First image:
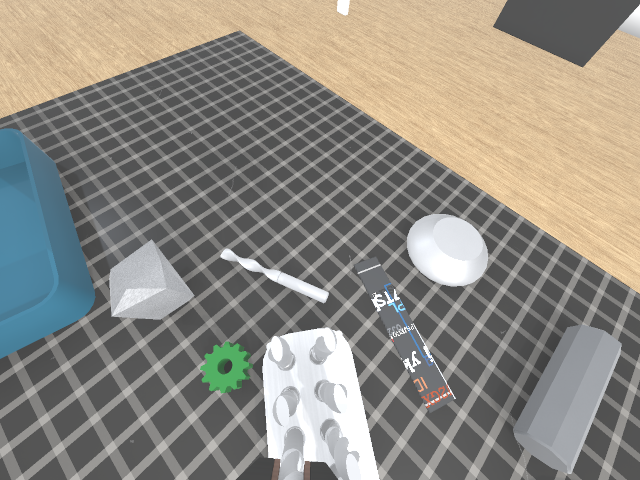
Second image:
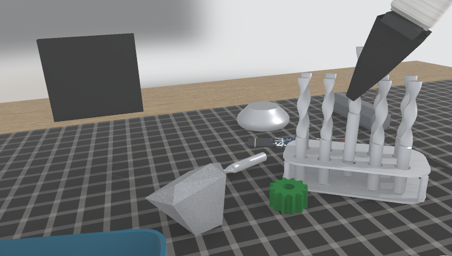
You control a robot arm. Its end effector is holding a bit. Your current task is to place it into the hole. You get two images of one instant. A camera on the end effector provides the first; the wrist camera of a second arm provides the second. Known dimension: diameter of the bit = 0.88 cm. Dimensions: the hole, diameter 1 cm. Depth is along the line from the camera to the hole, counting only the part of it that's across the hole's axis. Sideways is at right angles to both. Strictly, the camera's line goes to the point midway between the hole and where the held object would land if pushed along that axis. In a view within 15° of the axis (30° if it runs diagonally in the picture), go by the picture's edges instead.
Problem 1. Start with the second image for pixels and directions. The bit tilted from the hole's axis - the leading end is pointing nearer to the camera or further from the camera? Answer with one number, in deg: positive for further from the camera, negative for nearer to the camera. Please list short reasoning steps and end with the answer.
If it were straight, the bit would be seen about 65° from end-on
It's seen about 65° from end-on
Its back end leans 65 - 65 = 0°
Final answer: 0

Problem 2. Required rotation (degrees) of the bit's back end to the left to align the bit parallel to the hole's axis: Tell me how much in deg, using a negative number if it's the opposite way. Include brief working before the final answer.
Leading end at (348, 159)
50 mm back along its center line: (355, 99)
If it were straight, that would be at (353, 99)
The difference has a component of 2.2 px to the right
At about 1.42 px/mm, that's 2.2 / 1.42 = 1.5 mm
Its back end leans asin(1.5 / 50) = 2° that way, so its leading end points to the left
Final answer: 2

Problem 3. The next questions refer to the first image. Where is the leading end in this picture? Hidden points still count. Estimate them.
(294, 437)

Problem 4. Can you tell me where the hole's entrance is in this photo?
(294, 439)

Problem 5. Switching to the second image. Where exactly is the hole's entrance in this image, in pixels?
(349, 161)

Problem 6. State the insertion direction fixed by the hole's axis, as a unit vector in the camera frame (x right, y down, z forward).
[0.04, 0.94, 0.34]

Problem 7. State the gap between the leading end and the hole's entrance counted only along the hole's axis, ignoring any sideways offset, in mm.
1.3 mm

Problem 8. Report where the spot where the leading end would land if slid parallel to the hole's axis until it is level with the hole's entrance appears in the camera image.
(348, 161)

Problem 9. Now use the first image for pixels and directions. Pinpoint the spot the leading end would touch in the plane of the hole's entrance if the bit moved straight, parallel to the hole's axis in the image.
(294, 437)
